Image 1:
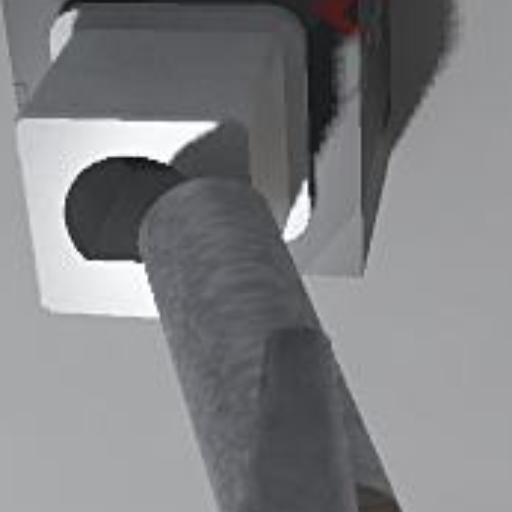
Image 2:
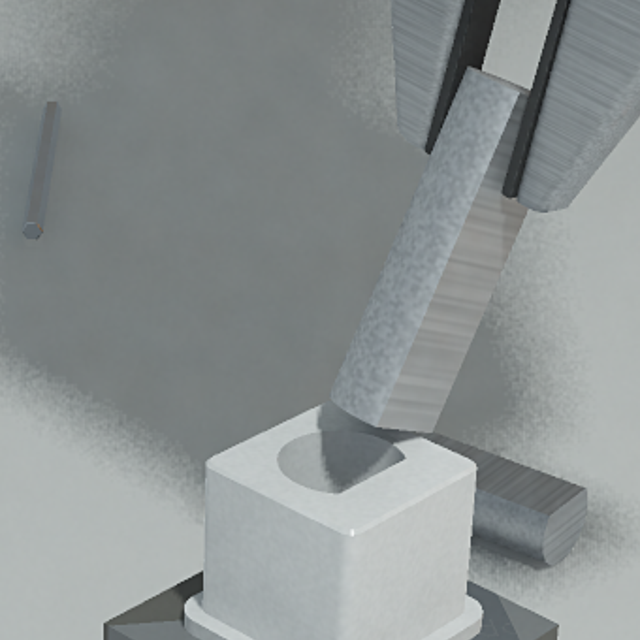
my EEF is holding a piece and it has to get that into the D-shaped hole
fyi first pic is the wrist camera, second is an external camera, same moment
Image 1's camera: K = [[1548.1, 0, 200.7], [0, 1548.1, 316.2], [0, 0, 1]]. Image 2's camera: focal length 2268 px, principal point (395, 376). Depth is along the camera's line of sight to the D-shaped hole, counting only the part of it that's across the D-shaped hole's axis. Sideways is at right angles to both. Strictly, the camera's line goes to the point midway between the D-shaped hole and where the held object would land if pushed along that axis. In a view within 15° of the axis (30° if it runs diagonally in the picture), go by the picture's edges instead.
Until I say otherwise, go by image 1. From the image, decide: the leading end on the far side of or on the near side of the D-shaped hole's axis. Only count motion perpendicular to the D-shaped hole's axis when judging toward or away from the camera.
near side
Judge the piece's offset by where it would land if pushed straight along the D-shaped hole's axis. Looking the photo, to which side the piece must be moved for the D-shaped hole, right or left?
Left
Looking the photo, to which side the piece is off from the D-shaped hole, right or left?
Right
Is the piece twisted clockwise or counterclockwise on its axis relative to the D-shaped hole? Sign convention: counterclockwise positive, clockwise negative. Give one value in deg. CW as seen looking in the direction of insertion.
-3
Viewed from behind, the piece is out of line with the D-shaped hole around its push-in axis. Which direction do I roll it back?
Counterclockwise
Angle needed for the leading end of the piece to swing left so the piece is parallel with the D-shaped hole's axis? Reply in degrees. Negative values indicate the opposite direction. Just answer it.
-24
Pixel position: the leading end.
(206, 234)
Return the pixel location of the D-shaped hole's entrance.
(137, 222)
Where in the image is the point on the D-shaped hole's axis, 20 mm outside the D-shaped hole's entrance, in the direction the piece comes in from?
(79, 347)
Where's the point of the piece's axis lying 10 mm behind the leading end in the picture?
(231, 302)
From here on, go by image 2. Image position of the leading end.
(381, 416)
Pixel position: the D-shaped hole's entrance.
(342, 461)
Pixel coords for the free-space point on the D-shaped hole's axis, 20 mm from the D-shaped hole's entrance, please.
(351, 292)
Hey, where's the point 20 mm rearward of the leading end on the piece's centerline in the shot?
(453, 248)
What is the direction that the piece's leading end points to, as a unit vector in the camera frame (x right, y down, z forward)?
[-0.39, 0.90, 0.19]
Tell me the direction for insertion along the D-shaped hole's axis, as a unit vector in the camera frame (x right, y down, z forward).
[-0.06, 0.89, 0.45]
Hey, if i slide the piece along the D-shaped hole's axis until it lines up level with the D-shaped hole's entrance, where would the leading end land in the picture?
(380, 437)
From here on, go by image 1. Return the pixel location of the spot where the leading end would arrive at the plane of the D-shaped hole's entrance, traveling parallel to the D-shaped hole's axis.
(212, 219)
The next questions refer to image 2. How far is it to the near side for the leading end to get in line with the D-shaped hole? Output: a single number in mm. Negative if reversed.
5.9
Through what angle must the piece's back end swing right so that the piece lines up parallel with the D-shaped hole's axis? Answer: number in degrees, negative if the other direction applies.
-19
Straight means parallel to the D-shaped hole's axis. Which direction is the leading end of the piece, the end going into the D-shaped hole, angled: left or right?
left
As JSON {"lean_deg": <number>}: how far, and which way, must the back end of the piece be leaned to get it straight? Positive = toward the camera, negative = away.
{"lean_deg": 15}
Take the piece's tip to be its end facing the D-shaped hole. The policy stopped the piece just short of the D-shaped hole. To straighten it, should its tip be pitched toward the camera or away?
Its tip should be pitched away from the camera.
